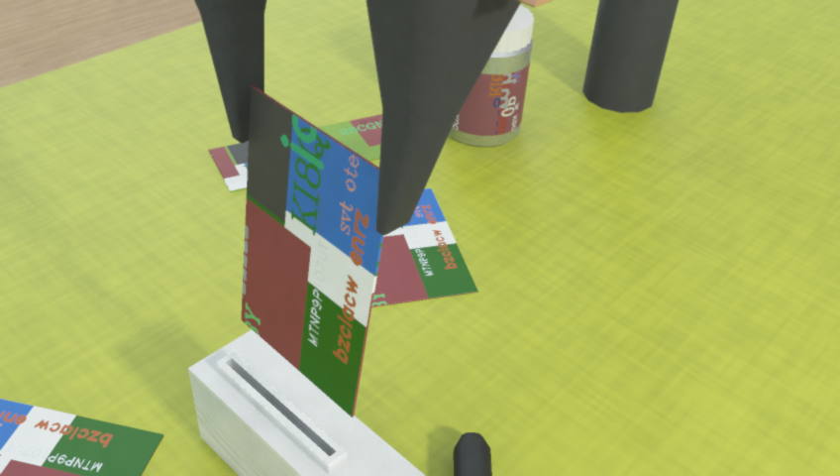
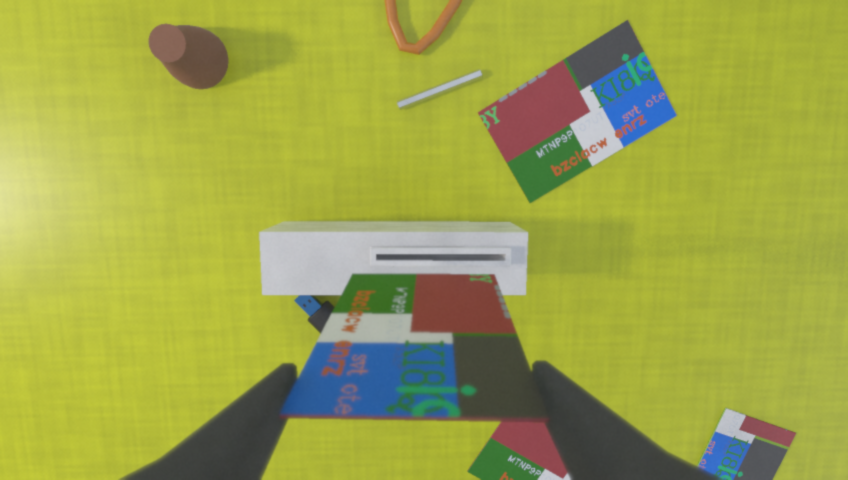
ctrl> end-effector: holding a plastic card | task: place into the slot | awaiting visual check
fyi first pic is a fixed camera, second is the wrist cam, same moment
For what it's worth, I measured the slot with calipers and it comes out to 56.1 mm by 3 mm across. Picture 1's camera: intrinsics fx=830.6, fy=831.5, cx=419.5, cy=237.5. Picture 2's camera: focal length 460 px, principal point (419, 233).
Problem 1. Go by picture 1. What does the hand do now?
Tilt the plastic card's rear end 7 deg to the left, pivoting on its tip. Move the plastic card 6 mm to the left and 6 mm away from the viewer. Then slide it straight in.
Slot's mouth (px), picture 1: (278, 404)
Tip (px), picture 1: (294, 366)
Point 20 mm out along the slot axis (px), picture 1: (274, 364)
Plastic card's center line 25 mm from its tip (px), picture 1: (300, 306)
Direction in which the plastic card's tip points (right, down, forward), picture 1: [-0.16, 0.80, 0.58]
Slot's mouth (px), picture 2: (440, 257)
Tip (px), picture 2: (423, 274)
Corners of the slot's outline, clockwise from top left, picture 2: (375, 253), (505, 254), (505, 260), (375, 260)
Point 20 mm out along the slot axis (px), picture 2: (443, 267)
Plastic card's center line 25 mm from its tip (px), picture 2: (421, 300)
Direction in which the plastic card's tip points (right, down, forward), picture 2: [0.03, -0.25, 0.97]
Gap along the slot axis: 24 mm
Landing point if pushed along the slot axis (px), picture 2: (422, 261)
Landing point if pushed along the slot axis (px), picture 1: (297, 415)
